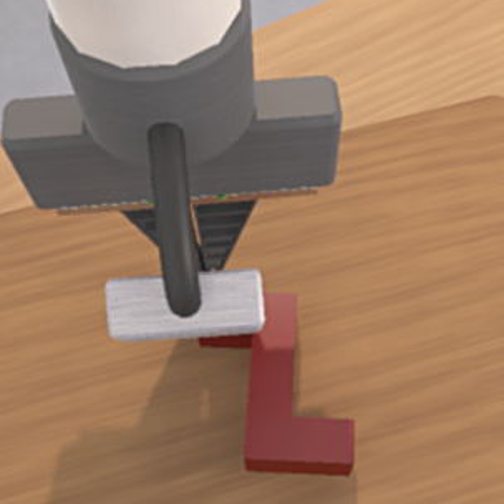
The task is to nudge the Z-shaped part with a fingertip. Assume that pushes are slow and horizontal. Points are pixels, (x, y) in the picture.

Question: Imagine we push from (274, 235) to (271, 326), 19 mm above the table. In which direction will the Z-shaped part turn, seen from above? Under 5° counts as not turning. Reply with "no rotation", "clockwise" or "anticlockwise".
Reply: no rotation
